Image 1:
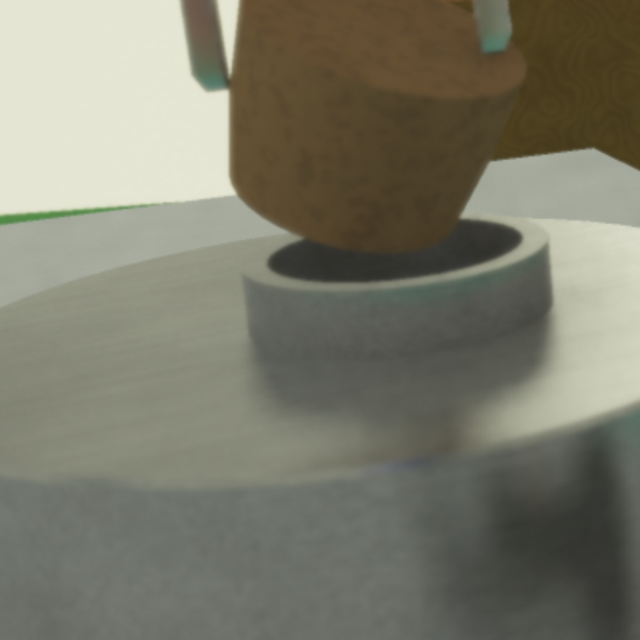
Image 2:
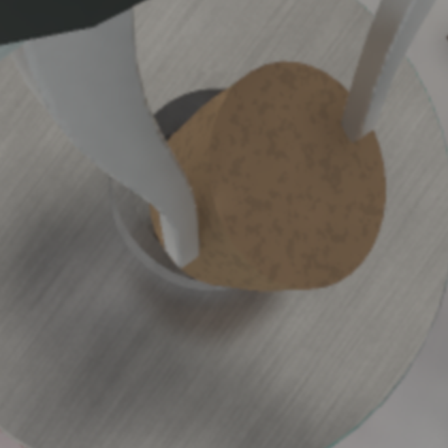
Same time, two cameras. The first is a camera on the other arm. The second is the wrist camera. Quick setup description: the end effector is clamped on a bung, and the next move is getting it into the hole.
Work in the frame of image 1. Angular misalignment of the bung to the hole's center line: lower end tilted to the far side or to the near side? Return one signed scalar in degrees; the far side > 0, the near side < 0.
+17
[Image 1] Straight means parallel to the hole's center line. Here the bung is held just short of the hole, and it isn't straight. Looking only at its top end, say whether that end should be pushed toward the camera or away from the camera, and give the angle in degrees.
Away from the camera, 17°
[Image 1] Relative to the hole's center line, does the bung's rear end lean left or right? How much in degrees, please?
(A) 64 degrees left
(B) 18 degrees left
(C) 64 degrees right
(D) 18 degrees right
D
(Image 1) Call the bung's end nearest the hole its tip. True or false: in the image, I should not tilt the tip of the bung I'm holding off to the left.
True
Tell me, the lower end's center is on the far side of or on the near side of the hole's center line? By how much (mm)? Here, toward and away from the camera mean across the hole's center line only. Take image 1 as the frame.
5.1 mm to the near side
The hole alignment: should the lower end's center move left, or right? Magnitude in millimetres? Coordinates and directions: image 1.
5.8 mm right
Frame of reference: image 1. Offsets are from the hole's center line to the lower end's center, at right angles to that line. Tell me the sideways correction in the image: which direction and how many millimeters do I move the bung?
Right, 5.8 mm
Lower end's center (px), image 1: (344, 192)
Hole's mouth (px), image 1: (396, 248)
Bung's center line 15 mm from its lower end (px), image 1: (371, 88)
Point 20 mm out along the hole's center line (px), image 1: (380, 100)
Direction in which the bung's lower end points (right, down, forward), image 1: [-0.30, 0.85, 0.43]
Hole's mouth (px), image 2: (218, 176)
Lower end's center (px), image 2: (219, 204)
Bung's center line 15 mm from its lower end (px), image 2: (271, 186)
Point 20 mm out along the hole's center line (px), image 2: (239, 143)
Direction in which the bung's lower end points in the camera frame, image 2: [-0.49, 0.01, 0.87]
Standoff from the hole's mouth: 9.2 mm
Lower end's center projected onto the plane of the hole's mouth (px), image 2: (211, 216)
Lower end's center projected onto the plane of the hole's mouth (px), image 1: (352, 262)
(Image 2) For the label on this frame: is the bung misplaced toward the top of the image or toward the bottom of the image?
Bottom
